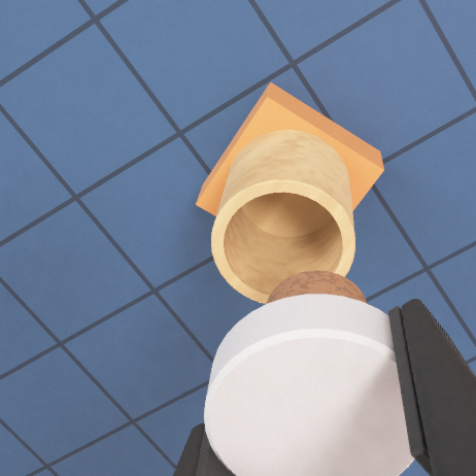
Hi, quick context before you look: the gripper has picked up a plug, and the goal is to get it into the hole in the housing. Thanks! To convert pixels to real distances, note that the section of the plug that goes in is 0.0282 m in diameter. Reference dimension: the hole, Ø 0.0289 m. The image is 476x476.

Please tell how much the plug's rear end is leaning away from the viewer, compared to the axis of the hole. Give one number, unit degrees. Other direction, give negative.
1
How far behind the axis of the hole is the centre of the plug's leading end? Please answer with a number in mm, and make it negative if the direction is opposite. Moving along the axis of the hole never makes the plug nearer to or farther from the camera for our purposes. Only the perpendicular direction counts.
3.2
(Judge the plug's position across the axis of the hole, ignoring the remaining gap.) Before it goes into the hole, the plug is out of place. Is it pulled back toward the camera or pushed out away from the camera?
Pushed out
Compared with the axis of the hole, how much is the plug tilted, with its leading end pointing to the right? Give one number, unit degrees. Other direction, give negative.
-1
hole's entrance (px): [283, 246]
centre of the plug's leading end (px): [316, 314]
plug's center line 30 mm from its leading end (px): [317, 416]
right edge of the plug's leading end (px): [368, 316]
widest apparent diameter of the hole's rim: 119 px
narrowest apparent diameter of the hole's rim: 104 px
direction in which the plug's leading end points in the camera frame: [-0.01, -0.41, 0.91]
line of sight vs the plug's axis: 36°
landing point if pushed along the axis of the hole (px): [317, 259]
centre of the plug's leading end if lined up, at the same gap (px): [278, 299]
